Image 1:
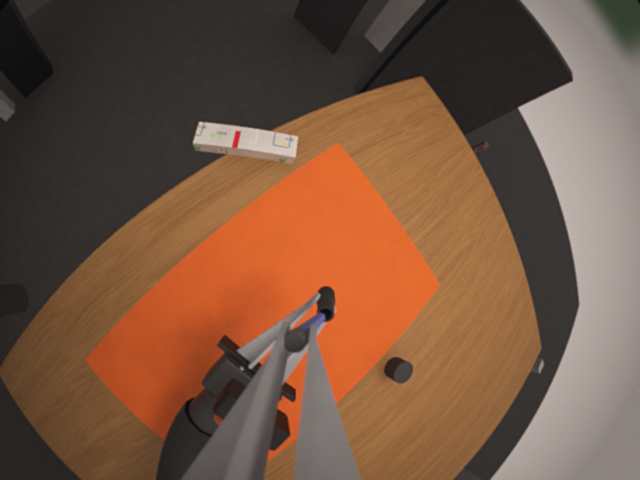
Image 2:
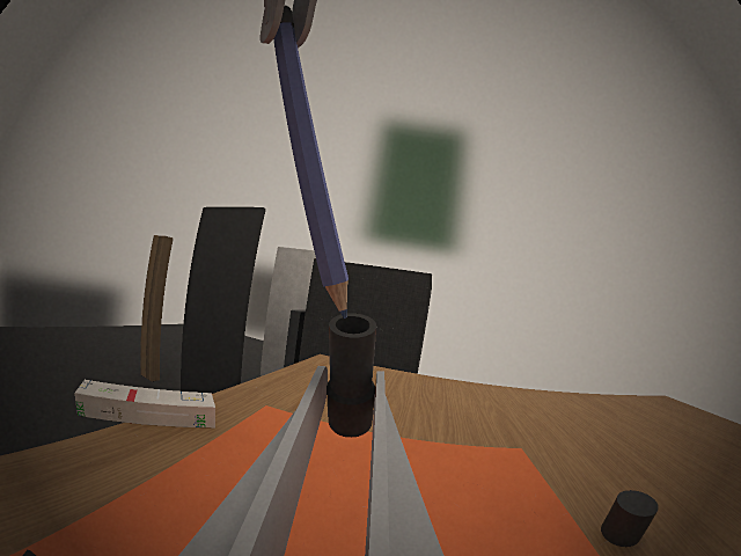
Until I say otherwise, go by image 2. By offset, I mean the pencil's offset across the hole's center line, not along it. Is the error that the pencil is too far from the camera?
No
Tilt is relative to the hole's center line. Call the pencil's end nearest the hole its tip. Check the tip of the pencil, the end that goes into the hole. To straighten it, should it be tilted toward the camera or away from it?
Away from it
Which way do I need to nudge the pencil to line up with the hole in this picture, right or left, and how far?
Right, 2.6 mm
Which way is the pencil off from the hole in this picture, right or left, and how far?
Left, 2.6 mm
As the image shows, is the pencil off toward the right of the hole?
No
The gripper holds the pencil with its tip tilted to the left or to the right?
The tip is tilted to the right.
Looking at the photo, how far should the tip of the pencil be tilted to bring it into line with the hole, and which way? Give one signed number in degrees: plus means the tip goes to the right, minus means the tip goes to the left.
-16°
